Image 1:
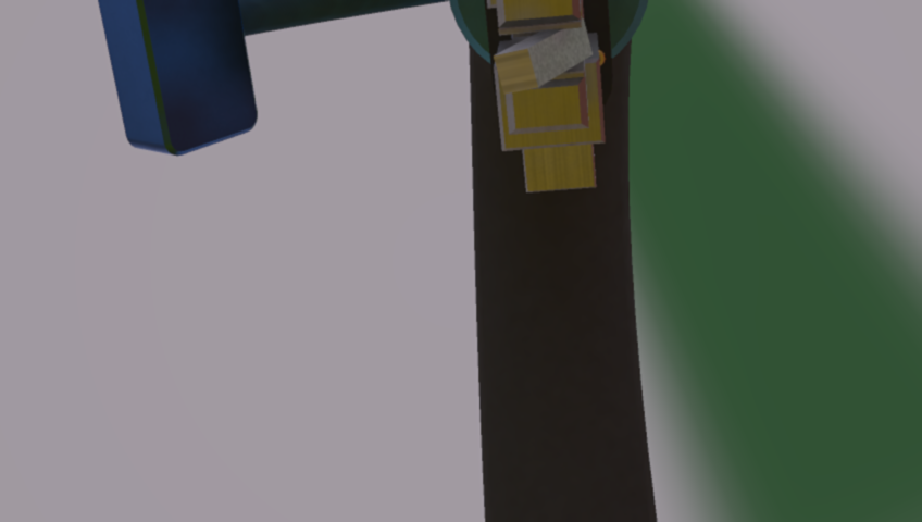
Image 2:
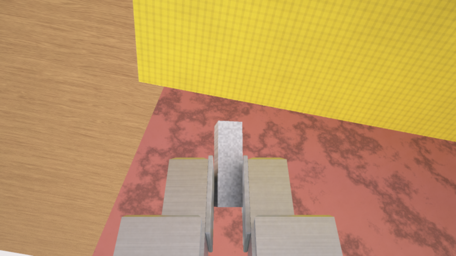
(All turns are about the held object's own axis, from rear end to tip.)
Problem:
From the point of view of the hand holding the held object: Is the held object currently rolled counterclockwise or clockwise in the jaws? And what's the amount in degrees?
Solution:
clockwise, 11.5°

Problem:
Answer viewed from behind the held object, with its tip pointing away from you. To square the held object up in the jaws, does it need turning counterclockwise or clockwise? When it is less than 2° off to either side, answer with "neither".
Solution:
counterclockwise
